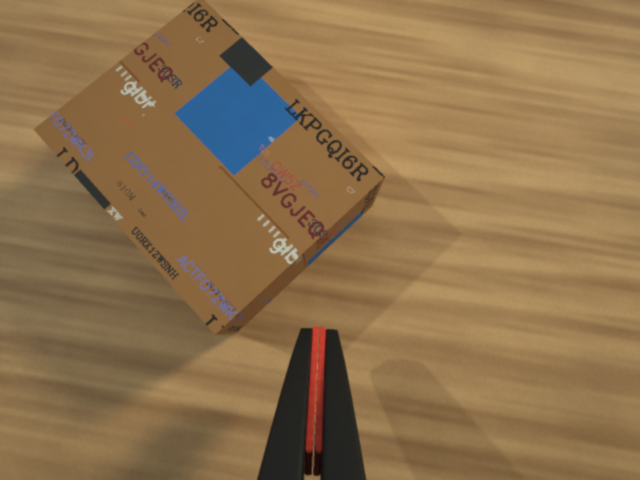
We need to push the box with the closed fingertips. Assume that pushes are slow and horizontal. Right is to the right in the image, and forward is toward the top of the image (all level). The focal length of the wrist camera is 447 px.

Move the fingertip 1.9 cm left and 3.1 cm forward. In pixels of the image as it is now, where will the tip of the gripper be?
(245, 215)

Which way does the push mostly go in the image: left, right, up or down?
up

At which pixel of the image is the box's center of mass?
(219, 171)

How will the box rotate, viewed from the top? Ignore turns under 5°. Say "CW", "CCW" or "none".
none

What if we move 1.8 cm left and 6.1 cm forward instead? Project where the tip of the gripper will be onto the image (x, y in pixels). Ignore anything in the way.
(251, 108)

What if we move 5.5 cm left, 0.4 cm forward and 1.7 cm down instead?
(126, 323)

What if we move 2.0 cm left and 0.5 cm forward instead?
(237, 319)

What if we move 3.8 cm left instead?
(162, 338)

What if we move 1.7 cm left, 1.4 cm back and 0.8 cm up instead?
(242, 403)
